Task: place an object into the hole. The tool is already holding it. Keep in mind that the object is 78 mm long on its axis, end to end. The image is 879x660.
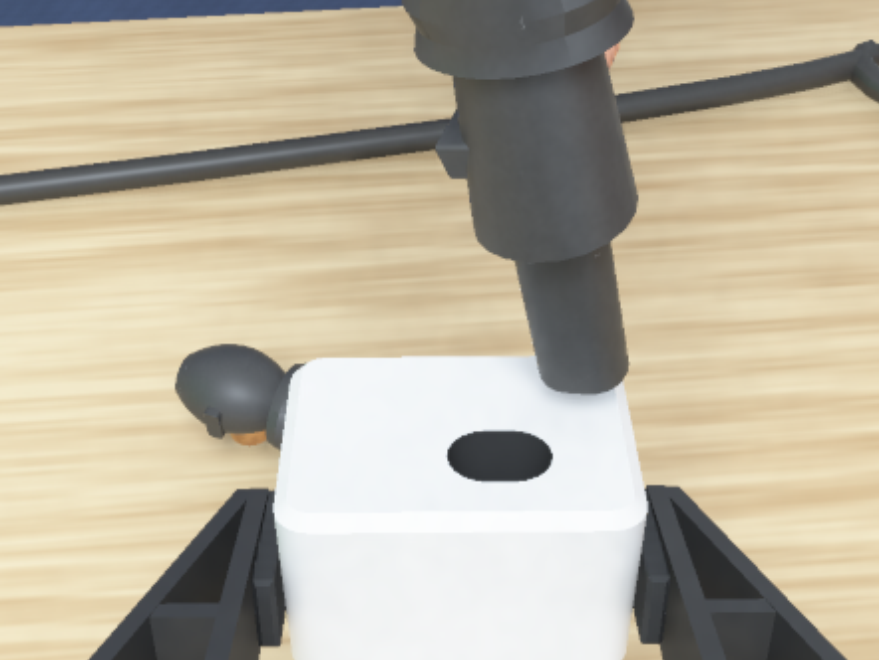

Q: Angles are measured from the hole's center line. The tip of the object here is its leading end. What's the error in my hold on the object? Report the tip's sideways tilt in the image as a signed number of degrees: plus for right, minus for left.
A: 12°
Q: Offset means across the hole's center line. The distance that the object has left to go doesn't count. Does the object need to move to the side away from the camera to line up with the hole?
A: No
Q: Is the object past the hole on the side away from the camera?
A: Yes
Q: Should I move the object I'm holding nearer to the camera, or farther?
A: I should move it nearer.
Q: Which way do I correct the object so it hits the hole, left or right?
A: left
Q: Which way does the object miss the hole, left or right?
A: right
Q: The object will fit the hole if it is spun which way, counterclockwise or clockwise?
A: counterclockwise
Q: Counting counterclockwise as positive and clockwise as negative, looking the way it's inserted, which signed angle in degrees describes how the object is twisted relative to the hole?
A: -21°
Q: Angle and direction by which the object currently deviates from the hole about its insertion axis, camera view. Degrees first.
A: 21° clockwise
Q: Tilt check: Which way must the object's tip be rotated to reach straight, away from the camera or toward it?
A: The tip must be rotated 7° toward the camera.
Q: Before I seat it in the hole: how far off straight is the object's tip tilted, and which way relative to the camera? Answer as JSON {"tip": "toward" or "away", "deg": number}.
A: {"tip": "away", "deg": 7}
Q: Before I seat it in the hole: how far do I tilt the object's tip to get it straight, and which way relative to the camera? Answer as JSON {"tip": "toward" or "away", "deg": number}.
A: {"tip": "toward", "deg": 7}
